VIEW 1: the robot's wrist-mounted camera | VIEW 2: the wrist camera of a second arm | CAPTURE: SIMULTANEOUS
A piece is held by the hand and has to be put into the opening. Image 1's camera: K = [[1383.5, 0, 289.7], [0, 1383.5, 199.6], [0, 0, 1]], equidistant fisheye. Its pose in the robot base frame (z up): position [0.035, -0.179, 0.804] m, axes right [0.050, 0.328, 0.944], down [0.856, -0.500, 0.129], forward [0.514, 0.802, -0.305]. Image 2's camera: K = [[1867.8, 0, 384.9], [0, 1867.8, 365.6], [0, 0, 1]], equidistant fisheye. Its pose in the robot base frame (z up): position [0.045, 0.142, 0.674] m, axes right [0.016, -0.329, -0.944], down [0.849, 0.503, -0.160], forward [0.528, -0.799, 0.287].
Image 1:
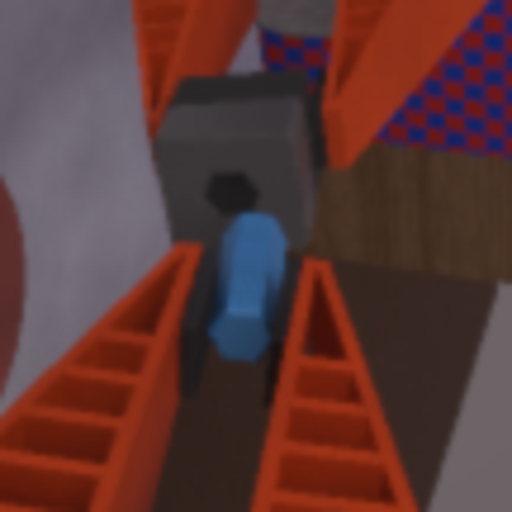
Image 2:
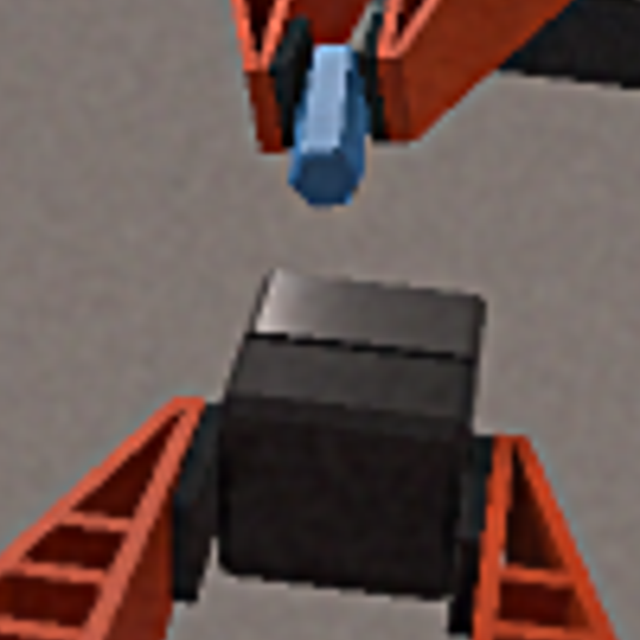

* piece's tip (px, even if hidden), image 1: (255, 236)
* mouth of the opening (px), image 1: (231, 196)
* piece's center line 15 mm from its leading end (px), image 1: (248, 289)
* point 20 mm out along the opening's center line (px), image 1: (210, 267)
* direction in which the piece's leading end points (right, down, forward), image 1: [0.04, -0.44, 0.90]
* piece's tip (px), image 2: (325, 181)
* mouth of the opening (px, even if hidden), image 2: (368, 370)
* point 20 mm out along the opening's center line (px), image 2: (390, 274)
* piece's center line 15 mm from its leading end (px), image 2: (332, 115)
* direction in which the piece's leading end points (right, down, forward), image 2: [-0.03, 0.60, -0.80]
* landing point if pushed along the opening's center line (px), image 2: (289, 292)
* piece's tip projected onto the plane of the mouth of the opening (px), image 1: (277, 147)

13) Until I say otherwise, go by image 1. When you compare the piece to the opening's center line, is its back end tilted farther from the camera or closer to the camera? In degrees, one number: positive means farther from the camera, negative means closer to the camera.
-6

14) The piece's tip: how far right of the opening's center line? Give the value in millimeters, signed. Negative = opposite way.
4.9

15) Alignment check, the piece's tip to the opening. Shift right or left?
left

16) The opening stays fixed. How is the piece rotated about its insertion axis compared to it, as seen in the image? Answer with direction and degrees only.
clockwise 12 degrees

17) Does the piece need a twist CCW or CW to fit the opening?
It needs a 12° twist CCW.

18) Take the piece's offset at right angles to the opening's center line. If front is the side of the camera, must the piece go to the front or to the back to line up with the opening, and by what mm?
To the back, 10.6 mm.

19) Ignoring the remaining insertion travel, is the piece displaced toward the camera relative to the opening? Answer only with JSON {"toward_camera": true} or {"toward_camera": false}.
{"toward_camera": true}

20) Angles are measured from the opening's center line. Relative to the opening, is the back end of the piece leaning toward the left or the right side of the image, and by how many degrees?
Toward the right side, 3 degrees

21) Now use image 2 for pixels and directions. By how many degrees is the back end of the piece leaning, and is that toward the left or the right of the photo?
6°, toward the left.

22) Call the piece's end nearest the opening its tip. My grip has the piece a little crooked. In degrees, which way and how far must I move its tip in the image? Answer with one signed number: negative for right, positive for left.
6°
